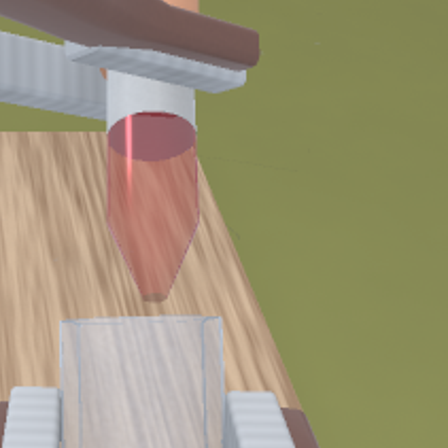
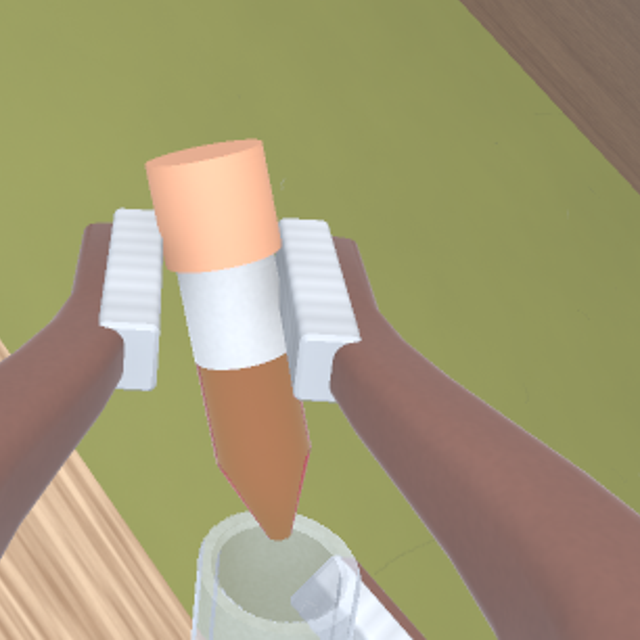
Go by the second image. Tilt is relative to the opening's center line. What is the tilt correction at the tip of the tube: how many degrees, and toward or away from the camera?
13° away from the camera
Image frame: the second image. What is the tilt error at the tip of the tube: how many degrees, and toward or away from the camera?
13° toward the camera
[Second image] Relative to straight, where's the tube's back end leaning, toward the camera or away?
It's leaning away from the camera.
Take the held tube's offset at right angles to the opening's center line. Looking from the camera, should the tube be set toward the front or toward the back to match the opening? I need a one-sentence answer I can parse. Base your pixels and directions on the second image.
It should be set toward the front.
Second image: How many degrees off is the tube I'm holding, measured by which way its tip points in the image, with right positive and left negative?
17°
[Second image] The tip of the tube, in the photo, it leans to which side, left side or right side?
right
